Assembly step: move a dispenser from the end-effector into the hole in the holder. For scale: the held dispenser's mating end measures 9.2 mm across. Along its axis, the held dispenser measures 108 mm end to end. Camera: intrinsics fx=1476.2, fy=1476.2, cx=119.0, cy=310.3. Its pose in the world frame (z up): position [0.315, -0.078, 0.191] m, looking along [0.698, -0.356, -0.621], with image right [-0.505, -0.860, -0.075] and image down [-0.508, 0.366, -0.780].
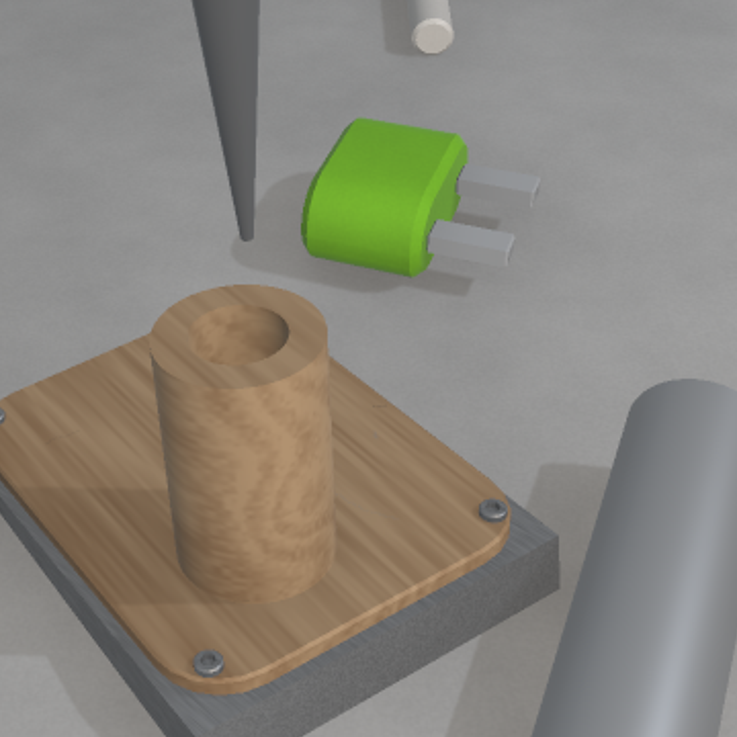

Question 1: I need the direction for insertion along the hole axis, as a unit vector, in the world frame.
[-0.08, 0.00, -1.00]
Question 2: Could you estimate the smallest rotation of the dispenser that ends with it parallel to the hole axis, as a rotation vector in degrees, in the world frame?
[1, 0, 0]
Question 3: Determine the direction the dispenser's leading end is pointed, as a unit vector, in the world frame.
[-0.08, -0.01, -1.00]
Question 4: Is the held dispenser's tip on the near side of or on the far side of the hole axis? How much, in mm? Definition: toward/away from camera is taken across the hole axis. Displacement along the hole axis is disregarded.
Near side, 1 mm
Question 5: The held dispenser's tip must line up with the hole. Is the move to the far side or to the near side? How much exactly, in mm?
Far side, 1 mm
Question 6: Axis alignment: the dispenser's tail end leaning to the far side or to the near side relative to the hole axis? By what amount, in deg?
0°
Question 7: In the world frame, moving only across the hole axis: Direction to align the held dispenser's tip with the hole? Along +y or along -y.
+y
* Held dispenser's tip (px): [247, 237]
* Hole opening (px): [237, 334]
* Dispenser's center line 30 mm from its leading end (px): [229, 37]
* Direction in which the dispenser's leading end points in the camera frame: [0.12, 0.82, 0.56]
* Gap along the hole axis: 17 mm
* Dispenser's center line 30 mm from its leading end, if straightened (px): [231, 36]
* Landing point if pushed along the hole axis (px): [255, 335]
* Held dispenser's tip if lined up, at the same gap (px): [229, 237]
